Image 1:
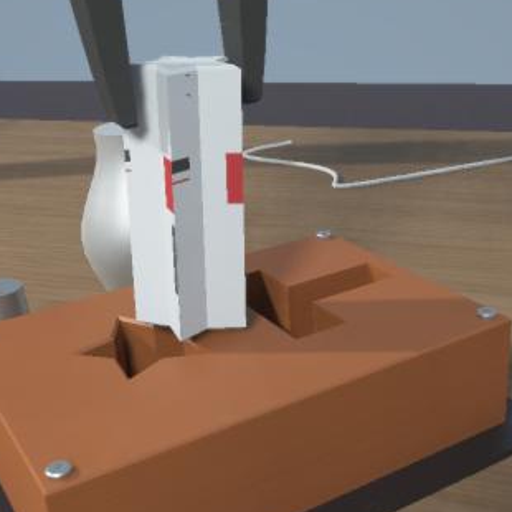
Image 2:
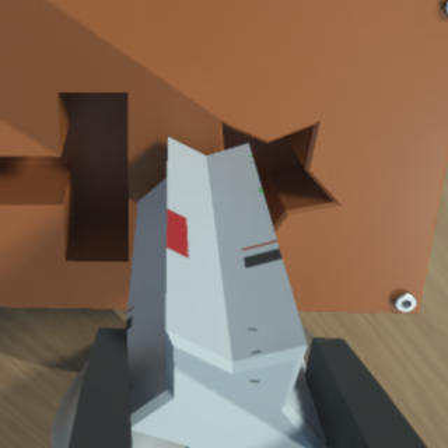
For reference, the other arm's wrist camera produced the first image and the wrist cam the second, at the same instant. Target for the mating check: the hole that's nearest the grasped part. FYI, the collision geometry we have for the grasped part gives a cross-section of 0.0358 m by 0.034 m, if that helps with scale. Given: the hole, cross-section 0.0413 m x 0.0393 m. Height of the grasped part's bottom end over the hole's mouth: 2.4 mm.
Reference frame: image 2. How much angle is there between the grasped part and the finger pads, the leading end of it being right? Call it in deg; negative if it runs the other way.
5
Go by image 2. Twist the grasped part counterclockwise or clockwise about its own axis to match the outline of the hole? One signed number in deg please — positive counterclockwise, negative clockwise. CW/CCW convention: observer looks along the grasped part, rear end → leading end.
4
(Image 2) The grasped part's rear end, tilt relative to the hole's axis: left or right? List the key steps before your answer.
Leading end at [202, 187]
50 mm back along its center line: [213, 295]
If it were straight, that would be at [225, 296]
The difference has a component of 11.8 px left
At about 4.73 px/mm, that's 11.8 / 4.73 = 2.5 mm
Its rear end leans asin(2.5 / 50) = 3° that way, so its leading end points right
Answer: Left
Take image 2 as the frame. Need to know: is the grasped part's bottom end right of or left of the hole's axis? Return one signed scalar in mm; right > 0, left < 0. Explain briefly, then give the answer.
Leading end at [202, 187], hole at [264, 182]
Gap along the axis ≈ 2.4 mm
Pushed straight in, it lands at [201, 183]
Its miss has a component of 60.5 px left
Scale that way ≈ 3.51 px/mm
Offset = 60.5 / 3.51 = 17.2 mm
Answer: -17.2
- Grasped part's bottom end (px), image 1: [194, 319]
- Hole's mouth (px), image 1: [145, 342]
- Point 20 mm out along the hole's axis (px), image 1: [138, 284]
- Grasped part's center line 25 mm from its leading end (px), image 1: [191, 247]
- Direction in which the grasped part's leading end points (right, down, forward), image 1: [0.01, 0.93, 0.36]
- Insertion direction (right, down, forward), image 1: [0.06, 0.92, 0.39]
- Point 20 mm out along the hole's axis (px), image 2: [279, 217]
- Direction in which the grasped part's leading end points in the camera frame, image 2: [0.10, -0.35, 0.93]
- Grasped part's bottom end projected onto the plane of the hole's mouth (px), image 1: [195, 325]
